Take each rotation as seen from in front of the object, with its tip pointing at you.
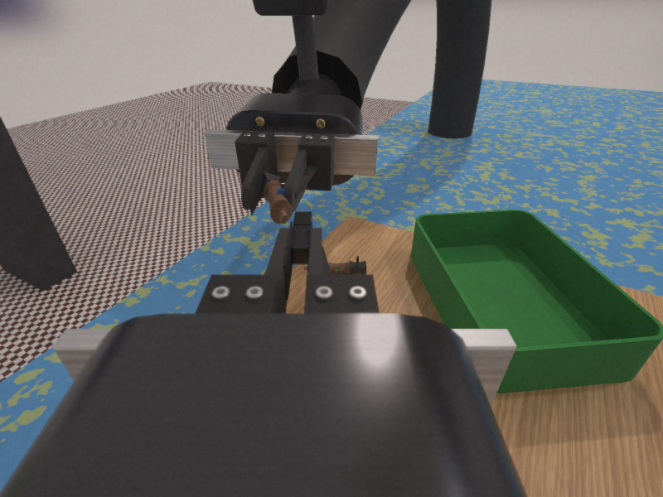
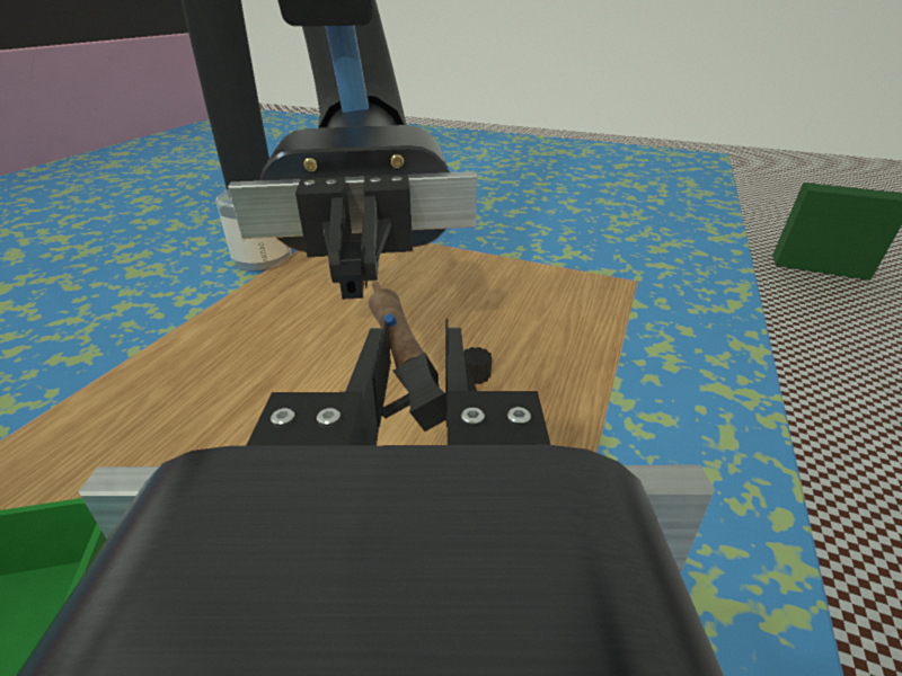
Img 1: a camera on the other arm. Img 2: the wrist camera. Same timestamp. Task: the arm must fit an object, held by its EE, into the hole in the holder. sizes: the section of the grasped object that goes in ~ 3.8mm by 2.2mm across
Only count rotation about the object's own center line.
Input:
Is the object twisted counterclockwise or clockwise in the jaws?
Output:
Clockwise
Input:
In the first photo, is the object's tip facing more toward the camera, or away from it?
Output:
Toward
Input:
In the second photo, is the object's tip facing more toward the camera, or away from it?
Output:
Away
